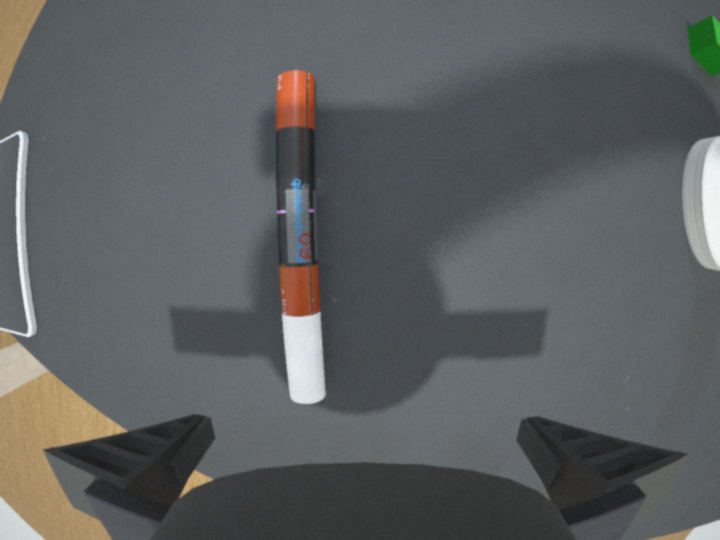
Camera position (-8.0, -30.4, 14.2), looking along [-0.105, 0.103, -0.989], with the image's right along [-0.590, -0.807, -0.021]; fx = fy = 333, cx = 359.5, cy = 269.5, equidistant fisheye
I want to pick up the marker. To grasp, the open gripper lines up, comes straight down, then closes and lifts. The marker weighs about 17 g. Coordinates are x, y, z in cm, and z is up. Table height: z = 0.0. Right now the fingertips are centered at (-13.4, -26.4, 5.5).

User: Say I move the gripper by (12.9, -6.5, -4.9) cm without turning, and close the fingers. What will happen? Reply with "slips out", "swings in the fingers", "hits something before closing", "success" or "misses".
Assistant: misses
